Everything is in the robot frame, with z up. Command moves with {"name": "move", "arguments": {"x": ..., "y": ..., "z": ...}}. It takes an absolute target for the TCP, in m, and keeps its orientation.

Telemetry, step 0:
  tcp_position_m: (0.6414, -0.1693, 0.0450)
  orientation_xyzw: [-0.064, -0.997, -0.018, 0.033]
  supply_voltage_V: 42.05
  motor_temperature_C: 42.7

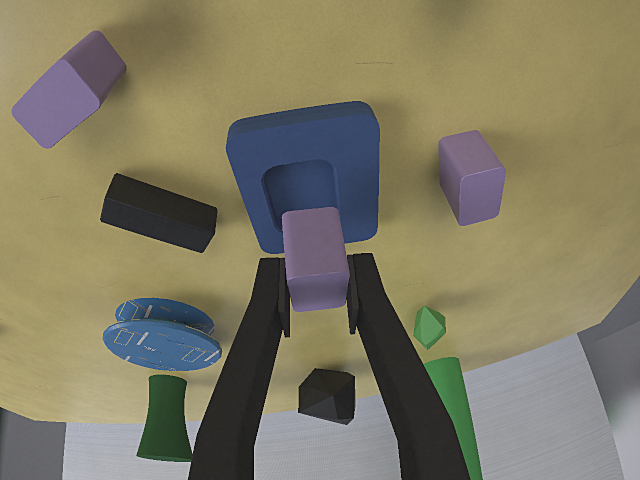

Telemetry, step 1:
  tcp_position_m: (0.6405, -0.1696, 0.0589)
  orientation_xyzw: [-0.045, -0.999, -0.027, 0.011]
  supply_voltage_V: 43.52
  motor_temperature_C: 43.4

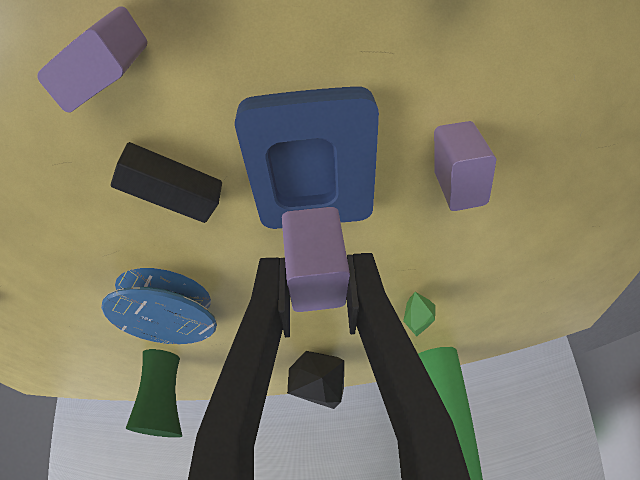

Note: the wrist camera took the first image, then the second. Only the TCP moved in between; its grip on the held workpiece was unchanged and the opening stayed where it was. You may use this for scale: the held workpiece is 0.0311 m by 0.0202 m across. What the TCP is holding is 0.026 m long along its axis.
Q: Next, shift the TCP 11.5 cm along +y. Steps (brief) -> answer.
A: Now at (0.6405, -0.1696, 0.0589)
Move by (0.0000, 0.1150, 0.0000)
x: 0.6405 + 0.0000 = 0.6405
y: -0.1696 + 0.1150 = -0.0546
z: 0.0589 + 0.0000 = 0.0589
Answer: {"name": "move", "arguments": {"x": 0.6405, "y": -0.0546, "z": 0.0589}}
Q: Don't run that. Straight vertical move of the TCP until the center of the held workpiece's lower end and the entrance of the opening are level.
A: {"name": "move", "arguments": {"x": 0.6405, "y": -0.1696, "z": 0.0269}}
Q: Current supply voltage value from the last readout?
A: 43.52 V
